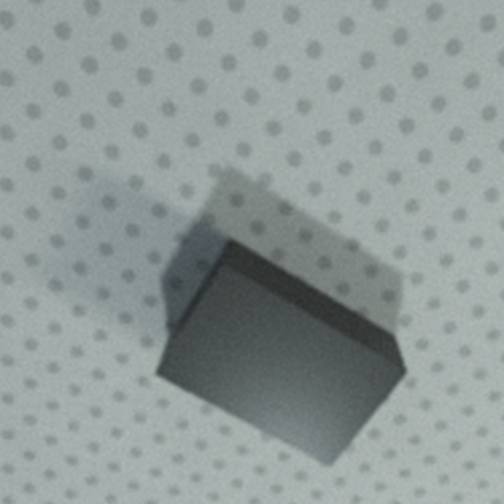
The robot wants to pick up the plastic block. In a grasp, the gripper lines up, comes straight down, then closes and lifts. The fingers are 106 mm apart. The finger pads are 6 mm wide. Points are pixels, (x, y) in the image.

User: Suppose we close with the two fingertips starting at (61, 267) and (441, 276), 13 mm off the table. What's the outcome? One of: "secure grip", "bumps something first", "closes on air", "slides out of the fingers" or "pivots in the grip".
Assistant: slides out of the fingers
